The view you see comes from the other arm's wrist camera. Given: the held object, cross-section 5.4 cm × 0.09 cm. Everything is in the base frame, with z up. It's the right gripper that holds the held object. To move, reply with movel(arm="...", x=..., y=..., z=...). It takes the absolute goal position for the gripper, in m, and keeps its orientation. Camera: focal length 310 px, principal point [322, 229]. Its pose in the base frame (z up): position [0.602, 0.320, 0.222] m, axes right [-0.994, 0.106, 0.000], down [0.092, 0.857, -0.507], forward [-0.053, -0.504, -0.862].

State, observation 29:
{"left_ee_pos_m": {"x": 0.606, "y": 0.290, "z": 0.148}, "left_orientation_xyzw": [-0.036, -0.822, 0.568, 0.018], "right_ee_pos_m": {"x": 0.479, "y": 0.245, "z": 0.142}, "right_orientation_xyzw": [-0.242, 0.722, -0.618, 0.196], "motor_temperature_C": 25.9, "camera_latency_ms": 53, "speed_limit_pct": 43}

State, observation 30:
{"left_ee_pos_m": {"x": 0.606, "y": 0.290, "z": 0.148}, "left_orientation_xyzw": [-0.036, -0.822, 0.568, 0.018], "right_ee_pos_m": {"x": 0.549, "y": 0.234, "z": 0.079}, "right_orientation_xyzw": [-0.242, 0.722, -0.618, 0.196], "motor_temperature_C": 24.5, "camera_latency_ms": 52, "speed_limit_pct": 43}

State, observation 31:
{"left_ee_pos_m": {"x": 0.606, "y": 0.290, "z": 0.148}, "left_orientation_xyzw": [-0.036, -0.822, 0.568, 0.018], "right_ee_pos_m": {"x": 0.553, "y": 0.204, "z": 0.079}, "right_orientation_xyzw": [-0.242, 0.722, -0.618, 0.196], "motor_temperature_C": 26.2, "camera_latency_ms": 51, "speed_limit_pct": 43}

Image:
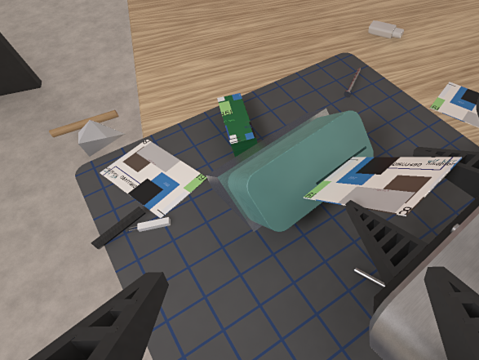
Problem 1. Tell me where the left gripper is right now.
{"x": 0.606, "y": 0.290, "z": 0.148}

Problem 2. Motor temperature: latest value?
26.2 C

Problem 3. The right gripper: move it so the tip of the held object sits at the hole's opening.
movel(arm="right", x=0.541, y=0.187, z=0.072)
